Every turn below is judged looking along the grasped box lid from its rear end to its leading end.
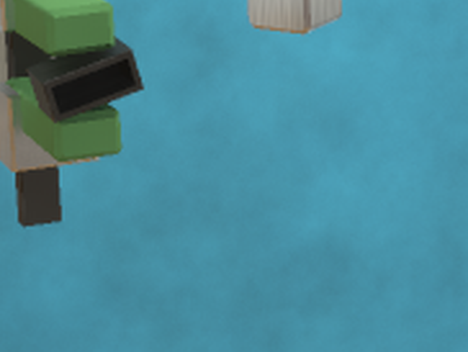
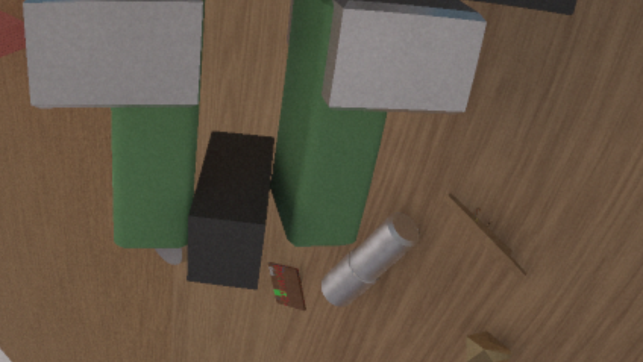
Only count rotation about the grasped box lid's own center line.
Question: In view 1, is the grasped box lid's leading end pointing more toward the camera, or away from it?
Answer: Toward
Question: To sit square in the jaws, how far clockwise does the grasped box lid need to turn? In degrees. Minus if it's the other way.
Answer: -14.2
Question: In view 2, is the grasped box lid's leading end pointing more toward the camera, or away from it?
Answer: Away
